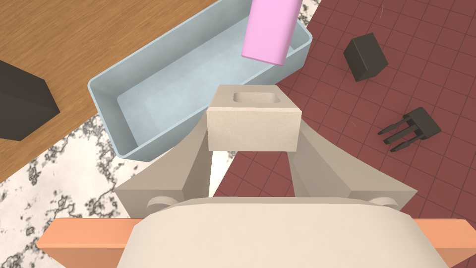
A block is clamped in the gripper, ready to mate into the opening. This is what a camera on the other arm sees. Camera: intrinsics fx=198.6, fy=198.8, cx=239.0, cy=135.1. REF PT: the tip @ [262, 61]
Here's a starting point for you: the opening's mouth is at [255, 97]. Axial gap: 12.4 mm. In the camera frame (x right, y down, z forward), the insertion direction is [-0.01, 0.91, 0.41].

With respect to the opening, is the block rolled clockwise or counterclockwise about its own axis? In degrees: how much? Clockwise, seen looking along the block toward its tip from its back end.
Clockwise, 19°
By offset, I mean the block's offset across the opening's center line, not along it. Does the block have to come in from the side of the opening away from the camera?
Yes
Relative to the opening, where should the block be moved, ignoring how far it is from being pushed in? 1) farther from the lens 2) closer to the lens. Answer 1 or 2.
2
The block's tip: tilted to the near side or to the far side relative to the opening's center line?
Near side
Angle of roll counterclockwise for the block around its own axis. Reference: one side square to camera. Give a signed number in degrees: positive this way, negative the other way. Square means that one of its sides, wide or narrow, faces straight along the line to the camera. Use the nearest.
-12
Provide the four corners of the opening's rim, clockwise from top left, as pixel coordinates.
[233, 92], [274, 92], [282, 103], [233, 102]
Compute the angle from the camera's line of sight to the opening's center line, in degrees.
77°
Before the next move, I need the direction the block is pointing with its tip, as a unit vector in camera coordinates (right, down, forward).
[-0.22, 0.90, 0.38]
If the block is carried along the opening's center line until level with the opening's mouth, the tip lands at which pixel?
[261, 90]
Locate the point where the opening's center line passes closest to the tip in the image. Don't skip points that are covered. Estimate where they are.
[257, 64]
